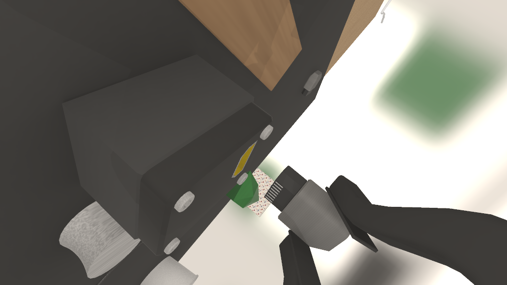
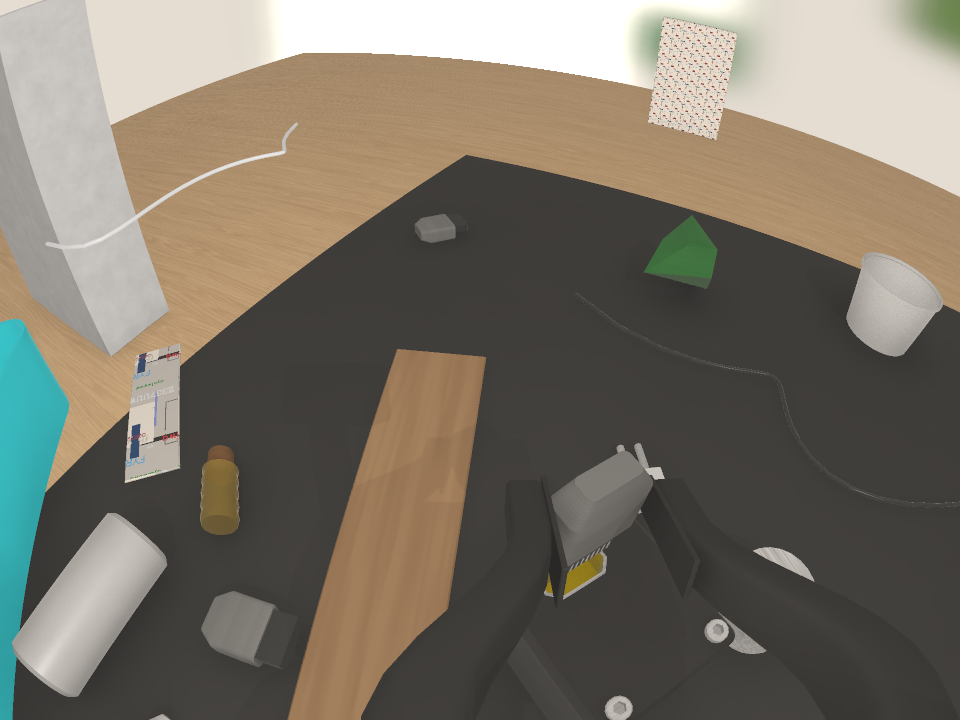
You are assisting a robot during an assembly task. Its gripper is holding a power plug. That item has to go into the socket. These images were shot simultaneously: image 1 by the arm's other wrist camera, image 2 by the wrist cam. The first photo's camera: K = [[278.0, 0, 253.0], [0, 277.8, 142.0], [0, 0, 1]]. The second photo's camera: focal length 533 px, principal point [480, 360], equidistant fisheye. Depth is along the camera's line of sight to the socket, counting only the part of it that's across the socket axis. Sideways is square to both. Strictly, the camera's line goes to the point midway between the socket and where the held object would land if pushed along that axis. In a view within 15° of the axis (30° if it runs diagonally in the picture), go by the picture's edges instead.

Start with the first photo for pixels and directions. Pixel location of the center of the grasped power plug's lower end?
[274, 183]
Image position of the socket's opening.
[242, 161]
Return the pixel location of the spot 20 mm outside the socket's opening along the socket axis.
[280, 192]
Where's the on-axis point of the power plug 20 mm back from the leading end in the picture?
[314, 217]
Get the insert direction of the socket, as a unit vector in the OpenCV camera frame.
[-0.77, -0.61, 0.21]
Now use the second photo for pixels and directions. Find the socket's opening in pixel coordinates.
[574, 572]
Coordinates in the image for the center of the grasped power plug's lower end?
[578, 548]
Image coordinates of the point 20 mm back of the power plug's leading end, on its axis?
[596, 507]
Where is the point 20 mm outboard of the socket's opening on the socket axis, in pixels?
[588, 537]
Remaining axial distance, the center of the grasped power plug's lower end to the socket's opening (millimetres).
15.7 mm
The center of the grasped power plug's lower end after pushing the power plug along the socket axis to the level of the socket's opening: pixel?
[568, 575]
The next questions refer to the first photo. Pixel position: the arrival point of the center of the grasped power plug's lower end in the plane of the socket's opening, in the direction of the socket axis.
[244, 158]
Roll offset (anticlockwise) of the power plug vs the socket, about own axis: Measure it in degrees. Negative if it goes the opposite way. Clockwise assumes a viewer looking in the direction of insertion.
1
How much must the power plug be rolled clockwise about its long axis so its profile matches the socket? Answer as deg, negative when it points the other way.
1
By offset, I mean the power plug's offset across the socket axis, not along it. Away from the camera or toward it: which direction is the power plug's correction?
Away from the camera.
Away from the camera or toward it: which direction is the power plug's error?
Toward the camera.
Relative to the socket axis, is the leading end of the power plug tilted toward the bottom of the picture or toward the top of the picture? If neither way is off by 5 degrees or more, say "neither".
neither
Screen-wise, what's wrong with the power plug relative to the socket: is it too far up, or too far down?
It's too far up on the screen.
